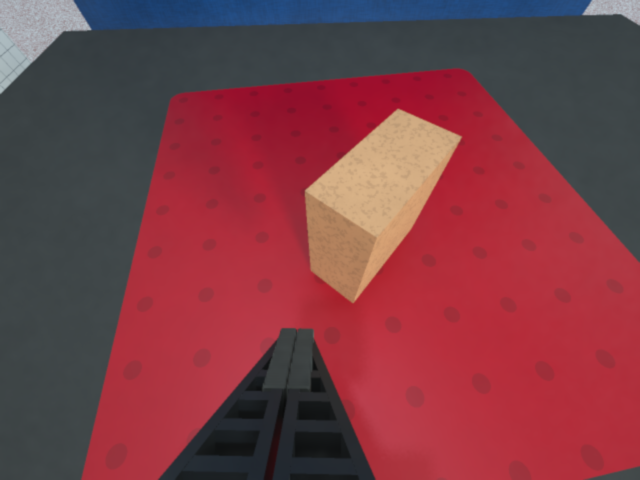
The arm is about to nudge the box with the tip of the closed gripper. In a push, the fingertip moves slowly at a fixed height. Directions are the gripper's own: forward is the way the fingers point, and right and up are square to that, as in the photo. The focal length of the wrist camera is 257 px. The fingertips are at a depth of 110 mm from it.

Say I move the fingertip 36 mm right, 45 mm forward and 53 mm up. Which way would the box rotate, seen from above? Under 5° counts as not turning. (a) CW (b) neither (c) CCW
b
